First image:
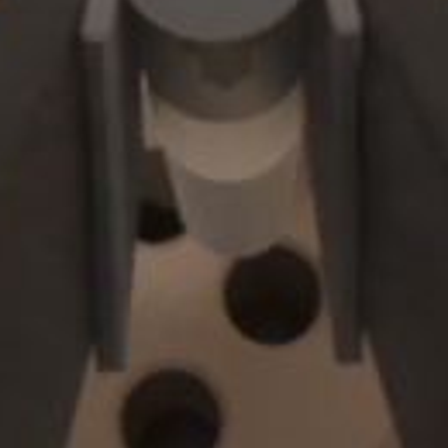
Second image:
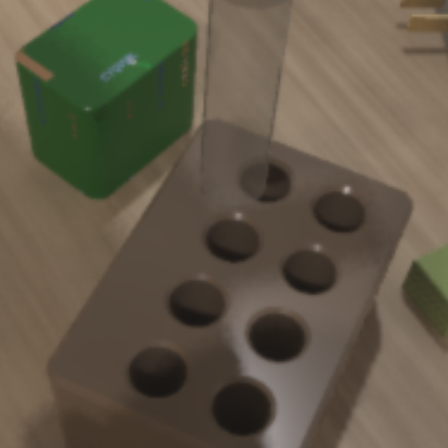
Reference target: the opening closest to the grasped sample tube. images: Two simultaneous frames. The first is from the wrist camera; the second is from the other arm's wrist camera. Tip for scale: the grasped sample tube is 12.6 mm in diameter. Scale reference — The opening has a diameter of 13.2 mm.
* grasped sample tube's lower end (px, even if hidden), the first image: (236, 200)
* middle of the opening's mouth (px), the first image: (272, 292)
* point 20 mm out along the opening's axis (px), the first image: (275, 258)
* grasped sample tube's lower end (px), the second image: (231, 186)
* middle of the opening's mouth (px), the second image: (197, 300)
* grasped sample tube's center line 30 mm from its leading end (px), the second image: (245, 51)
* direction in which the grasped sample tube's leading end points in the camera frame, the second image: [-0.07, 0.51, 0.86]
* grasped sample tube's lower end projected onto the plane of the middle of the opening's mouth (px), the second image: (218, 302)
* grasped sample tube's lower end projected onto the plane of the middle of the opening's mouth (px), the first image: (236, 280)
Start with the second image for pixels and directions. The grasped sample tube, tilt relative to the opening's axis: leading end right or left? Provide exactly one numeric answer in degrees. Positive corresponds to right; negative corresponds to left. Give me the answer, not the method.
1
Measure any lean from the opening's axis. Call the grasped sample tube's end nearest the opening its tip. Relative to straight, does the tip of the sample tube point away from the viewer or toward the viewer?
toward
